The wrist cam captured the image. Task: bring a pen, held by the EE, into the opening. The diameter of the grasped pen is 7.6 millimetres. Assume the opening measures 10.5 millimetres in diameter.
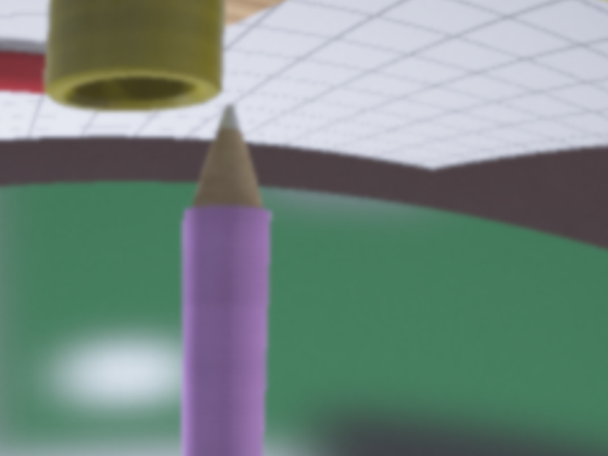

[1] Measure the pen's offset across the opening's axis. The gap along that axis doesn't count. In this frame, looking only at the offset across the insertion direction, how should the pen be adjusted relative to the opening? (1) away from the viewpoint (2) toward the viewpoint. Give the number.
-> 2
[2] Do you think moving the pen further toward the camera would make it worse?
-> No
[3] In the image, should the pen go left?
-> Yes
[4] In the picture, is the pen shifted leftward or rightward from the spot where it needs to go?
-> It's shifted rightward.
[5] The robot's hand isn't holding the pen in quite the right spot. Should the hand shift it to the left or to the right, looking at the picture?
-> It should shift it to the left.
